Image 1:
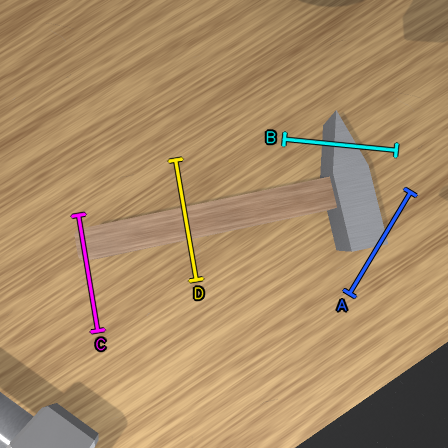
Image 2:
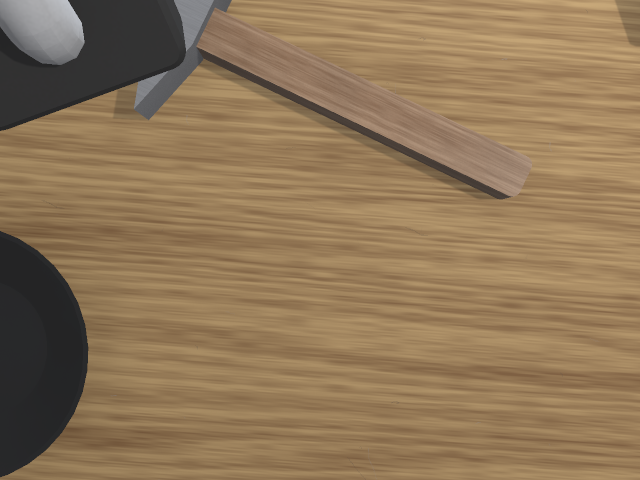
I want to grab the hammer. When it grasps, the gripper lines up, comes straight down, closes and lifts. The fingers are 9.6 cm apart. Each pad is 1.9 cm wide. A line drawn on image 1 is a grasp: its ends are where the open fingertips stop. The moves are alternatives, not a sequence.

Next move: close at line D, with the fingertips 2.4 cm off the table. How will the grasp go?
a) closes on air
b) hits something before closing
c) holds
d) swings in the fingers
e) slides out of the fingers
a

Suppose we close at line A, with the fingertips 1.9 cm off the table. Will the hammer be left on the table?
Yes.
